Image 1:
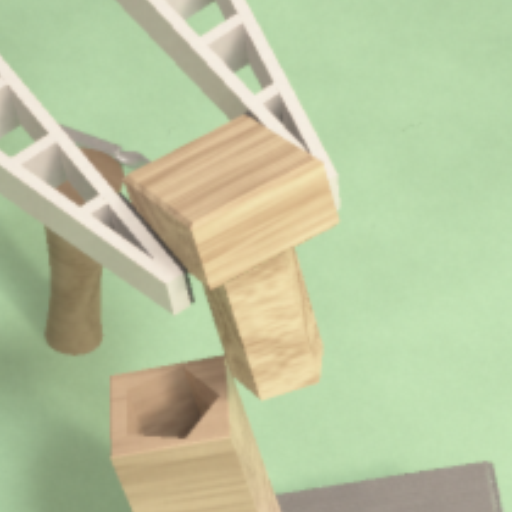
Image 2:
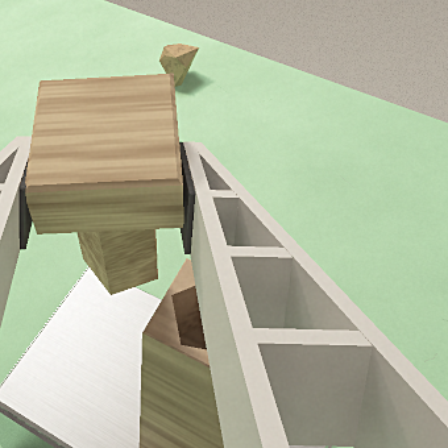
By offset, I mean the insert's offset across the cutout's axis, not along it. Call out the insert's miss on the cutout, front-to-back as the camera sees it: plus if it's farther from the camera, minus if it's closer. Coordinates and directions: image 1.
-6 mm

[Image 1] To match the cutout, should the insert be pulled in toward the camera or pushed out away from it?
Pushed out

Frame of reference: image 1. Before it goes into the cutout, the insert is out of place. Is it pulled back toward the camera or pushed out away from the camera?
Pulled back

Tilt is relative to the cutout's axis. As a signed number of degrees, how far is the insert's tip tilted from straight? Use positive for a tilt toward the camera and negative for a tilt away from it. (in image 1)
+9°

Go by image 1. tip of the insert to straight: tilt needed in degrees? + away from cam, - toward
+9°

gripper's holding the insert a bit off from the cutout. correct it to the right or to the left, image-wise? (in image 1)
to the left
